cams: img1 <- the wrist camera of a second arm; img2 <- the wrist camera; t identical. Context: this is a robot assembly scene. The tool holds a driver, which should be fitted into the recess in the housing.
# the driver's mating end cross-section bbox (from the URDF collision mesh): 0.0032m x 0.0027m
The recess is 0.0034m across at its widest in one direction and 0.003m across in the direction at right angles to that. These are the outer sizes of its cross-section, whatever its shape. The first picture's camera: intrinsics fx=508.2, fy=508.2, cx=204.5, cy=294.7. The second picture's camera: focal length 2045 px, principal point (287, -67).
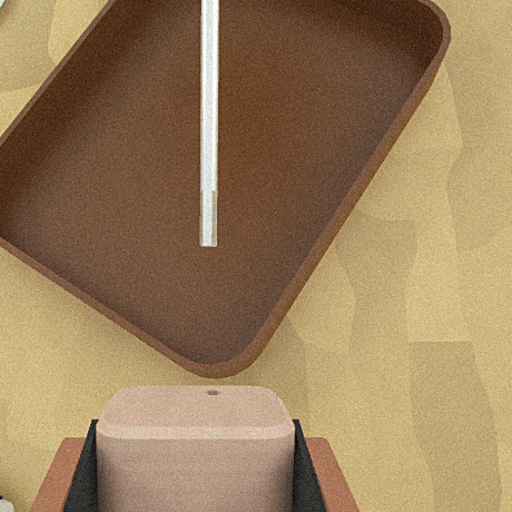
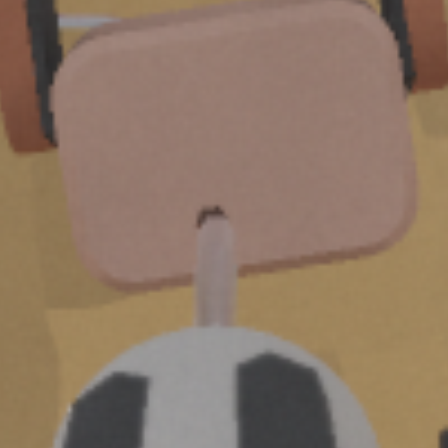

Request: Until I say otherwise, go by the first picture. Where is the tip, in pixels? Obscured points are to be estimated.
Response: (208, 246)

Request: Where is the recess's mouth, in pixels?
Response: (213, 392)

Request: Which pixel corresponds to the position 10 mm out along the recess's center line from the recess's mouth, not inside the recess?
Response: (213, 343)

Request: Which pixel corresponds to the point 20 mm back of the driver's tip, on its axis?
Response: (209, 134)

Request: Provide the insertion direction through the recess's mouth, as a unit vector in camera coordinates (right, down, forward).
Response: [-0.01, 0.99, 0.12]

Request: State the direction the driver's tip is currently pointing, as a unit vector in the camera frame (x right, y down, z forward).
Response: [-0.01, 1.00, 0.10]

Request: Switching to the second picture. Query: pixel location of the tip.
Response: (216, 233)

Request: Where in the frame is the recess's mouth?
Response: (212, 222)

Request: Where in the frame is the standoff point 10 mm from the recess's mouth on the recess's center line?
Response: (211, 244)

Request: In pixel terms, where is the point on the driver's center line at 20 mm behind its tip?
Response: (216, 295)

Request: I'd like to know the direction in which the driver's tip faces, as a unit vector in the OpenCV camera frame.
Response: [-0.03, -0.09, 1.00]

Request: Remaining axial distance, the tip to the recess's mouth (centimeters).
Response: 2.9 cm

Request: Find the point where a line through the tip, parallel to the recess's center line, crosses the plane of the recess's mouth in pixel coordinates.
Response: (217, 170)

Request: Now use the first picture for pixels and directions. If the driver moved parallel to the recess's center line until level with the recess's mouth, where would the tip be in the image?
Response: (207, 400)

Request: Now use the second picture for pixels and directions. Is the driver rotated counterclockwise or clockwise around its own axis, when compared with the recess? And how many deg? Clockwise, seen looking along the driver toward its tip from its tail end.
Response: Hard to tell from this view: somewhere between 21° clockwise and 12° counterclockwise. I'd look again from closer, or from another side.

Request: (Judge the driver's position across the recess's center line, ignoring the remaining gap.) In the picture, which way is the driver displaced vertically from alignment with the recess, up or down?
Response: Up

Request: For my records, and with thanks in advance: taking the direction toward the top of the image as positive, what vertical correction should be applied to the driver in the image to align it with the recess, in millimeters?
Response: -5 mm

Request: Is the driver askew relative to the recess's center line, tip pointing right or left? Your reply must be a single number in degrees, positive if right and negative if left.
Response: 0

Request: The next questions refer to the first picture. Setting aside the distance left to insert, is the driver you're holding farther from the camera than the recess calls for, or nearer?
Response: Nearer

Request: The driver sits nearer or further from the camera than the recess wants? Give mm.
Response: Nearer, 5 mm.
